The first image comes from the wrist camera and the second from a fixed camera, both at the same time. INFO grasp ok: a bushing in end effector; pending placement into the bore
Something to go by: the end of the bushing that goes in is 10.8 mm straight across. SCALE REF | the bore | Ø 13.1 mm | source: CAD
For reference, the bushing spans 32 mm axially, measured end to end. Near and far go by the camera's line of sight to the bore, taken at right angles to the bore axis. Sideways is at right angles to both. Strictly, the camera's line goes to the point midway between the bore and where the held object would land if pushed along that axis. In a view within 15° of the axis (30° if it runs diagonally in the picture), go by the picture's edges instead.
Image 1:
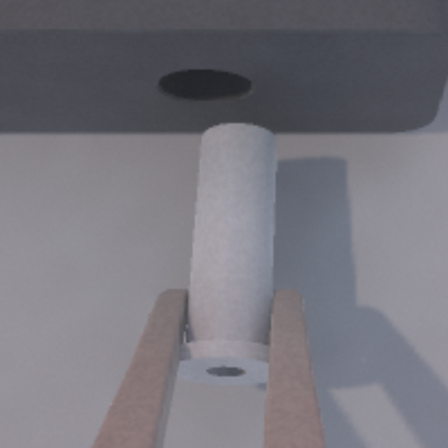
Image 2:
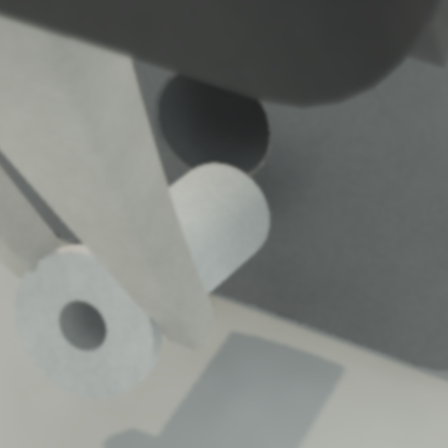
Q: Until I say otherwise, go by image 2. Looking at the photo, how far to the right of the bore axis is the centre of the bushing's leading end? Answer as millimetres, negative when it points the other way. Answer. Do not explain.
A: +7
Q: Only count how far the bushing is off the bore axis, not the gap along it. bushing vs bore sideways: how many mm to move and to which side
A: 7 mm, left
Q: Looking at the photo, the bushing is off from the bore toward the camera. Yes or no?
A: No
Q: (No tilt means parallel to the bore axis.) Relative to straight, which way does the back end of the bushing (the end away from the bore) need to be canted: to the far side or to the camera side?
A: Far side
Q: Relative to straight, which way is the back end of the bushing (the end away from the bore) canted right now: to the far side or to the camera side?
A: Camera side
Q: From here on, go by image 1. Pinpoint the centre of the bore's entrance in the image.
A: [205, 87]
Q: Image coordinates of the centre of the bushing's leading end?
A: [239, 139]
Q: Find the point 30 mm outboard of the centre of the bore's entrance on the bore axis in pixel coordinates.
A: [194, 310]
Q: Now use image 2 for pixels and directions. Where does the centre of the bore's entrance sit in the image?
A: [211, 125]
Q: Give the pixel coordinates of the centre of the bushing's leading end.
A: [221, 212]
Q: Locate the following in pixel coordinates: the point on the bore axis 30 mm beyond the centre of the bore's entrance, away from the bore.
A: [80, 253]
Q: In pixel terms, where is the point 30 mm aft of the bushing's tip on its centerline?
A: [90, 319]
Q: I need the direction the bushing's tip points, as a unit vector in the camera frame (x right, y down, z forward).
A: [0.50, -0.27, 0.82]
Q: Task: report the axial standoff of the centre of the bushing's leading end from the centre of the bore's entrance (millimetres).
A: 5 mm
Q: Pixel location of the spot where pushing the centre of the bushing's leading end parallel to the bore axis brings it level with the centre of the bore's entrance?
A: [243, 190]
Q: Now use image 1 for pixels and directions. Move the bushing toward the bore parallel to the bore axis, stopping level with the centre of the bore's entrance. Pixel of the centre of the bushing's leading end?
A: [240, 103]
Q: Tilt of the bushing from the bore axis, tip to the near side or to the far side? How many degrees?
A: far side, 7°
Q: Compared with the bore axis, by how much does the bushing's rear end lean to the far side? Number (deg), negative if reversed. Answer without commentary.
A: -7
